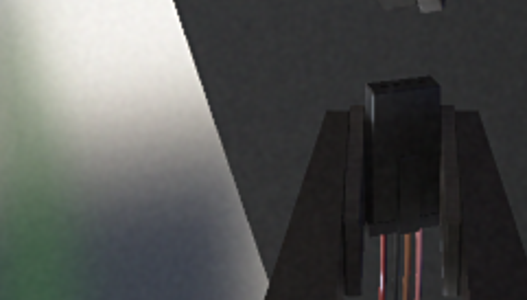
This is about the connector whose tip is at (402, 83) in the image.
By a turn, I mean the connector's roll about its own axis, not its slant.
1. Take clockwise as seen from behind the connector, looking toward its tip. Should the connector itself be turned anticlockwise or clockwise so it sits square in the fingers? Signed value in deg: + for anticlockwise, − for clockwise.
18
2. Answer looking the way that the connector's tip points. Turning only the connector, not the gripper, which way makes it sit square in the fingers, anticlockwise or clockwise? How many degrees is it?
anticlockwise, 18°
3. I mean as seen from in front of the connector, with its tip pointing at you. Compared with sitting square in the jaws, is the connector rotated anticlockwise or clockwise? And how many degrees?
anticlockwise, 18°
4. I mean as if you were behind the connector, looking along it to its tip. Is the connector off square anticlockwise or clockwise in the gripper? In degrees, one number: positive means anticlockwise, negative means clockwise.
-18
